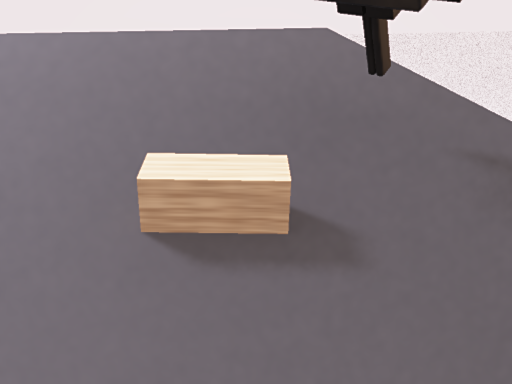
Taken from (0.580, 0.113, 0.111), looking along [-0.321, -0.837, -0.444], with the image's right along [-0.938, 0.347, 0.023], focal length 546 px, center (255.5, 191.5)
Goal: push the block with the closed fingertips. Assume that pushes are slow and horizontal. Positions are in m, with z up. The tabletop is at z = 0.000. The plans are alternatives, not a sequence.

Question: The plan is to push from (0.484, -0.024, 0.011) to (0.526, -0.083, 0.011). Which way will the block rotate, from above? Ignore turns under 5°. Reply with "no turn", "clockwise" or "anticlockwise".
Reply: anticlockwise

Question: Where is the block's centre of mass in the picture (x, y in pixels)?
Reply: (216, 192)

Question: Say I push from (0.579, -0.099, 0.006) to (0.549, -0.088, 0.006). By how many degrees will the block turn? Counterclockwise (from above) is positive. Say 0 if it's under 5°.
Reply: 0

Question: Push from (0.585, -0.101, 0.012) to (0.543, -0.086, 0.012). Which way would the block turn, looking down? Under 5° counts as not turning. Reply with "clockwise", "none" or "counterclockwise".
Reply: none

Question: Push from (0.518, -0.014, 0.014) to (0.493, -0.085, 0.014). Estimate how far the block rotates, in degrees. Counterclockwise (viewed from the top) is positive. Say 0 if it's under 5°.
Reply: 44

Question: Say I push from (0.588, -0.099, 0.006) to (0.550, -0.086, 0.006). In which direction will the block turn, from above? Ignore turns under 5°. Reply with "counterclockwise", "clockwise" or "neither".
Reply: neither

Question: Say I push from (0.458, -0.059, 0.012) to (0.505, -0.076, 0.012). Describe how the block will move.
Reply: It slides along with almost no turn.

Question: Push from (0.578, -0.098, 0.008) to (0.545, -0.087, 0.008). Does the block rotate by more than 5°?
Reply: No.

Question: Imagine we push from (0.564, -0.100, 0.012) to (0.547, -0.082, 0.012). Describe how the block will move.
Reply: It slides, and turns counterclockwise by about 10° (seen from above).
